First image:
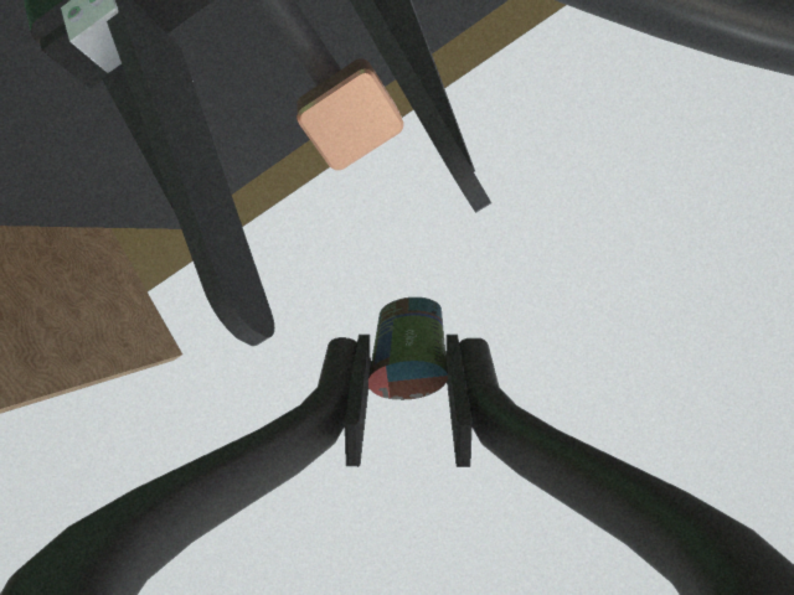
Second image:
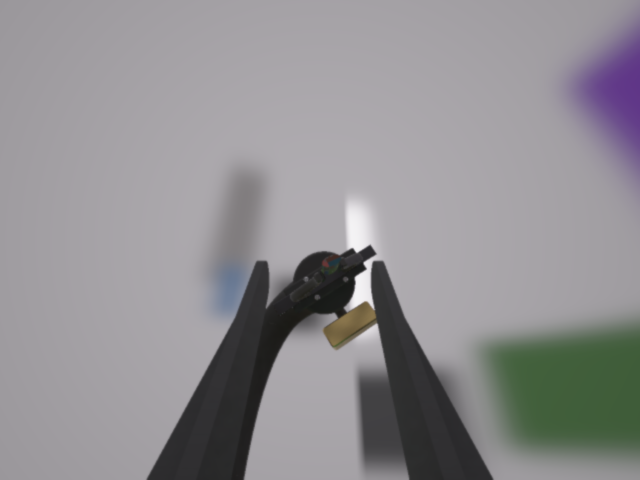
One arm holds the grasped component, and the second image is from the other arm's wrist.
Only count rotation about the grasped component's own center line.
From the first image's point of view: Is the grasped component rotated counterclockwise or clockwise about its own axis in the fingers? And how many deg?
7° counterclockwise

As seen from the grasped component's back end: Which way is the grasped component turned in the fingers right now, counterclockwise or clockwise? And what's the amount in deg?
7° counterclockwise
